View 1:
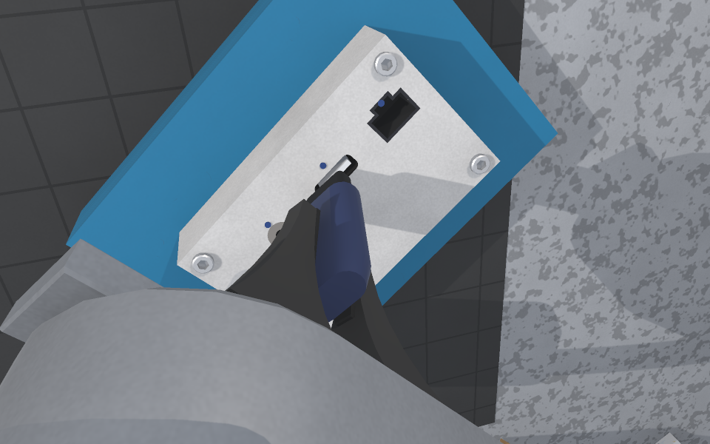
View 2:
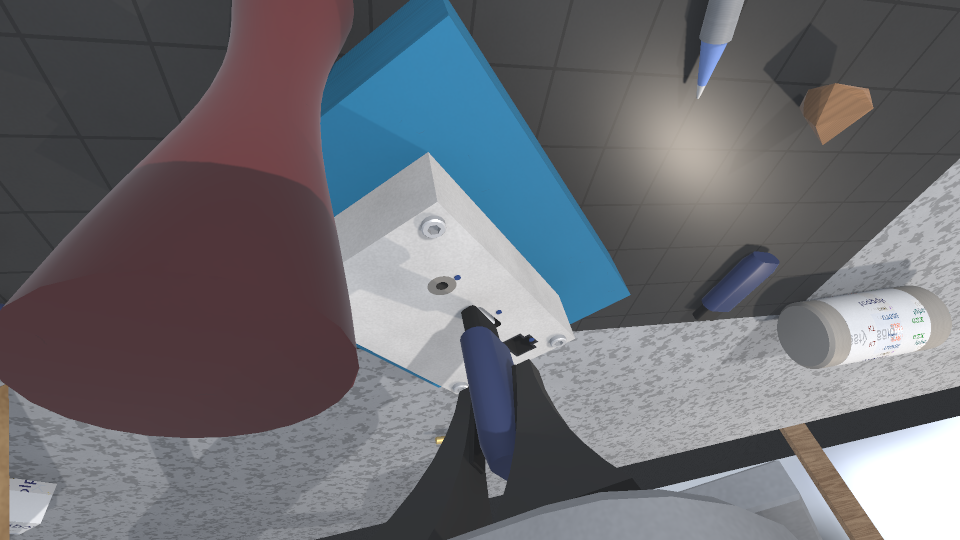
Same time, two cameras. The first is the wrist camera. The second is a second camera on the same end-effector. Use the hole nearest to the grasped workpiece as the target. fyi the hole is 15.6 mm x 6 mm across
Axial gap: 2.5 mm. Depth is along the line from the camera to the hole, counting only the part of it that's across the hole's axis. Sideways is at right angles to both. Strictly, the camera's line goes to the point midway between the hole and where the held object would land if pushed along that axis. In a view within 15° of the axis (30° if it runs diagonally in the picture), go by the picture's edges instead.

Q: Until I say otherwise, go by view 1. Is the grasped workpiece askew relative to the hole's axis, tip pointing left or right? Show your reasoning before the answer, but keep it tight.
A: Tip at (328, 190)
50 mm back along its center line: (332, 289)
If it were straight, that would be at (374, 277)
The difference has a component of 42.2 px left
At about 4.47 px/mm, that's 42.2 / 4.47 = 9.4 mm
Its rear end leans asin(9.4 / 50) = 11° that way, so its tip points right
Answer: right
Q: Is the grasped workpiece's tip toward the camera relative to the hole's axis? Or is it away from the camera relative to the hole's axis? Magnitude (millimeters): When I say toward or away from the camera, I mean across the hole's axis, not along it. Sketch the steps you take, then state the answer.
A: View 1: tip at (328, 190), hole at (336, 176)
View 2: tip at (478, 320), hole at (484, 319)
Let g be the gap along the axis, d the offset away from view 1's camera, and s the offset to the right in view 1
s ≈ -4.2 mm
In view 1 it looks 2.4 mm out along the axis: 0.42 g + 0.91 d + 0.03 s = 2.4
In view 2 it looks -0.1 mm out along the axis: 0.83 g + 0.05 d + 0.56 s = -0.1
Solving: g = 2.6 mm, d = 1.6 mm
Answer: 1.6 mm away
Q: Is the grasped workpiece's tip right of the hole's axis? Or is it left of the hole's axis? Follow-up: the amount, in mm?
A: 4.2 mm left
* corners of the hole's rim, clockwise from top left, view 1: (347, 152), (360, 164), (326, 200), (312, 189)
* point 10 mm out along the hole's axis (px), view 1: (343, 189)
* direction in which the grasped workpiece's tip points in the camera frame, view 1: [-0.06, -0.50, 0.86]
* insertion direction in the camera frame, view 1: [-0.25, -0.45, 0.86]
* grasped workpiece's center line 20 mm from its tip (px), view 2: (490, 365)
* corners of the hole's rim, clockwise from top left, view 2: (465, 313), (480, 305), (503, 324), (489, 331)
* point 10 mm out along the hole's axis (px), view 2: (490, 343)
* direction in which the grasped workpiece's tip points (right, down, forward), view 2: [-0.17, -0.60, 0.78]
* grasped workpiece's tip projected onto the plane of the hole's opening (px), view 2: (477, 313)
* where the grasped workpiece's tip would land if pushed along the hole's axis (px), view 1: (326, 187)
